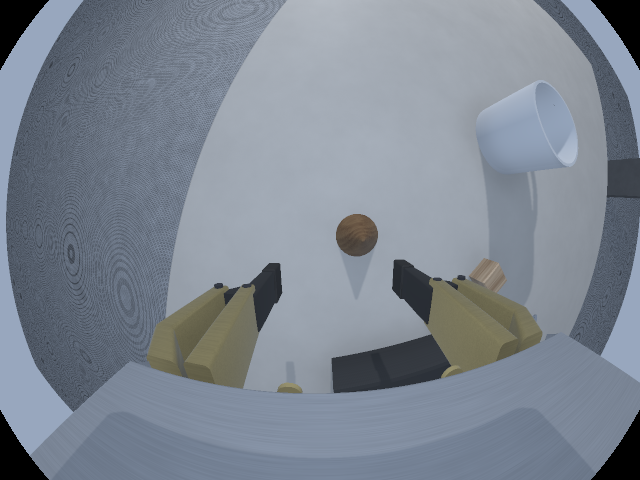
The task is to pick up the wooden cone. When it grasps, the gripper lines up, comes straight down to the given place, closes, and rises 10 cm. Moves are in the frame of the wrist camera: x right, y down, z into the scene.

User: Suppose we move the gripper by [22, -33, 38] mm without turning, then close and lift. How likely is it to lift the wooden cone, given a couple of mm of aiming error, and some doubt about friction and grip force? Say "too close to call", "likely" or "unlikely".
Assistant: too close to call
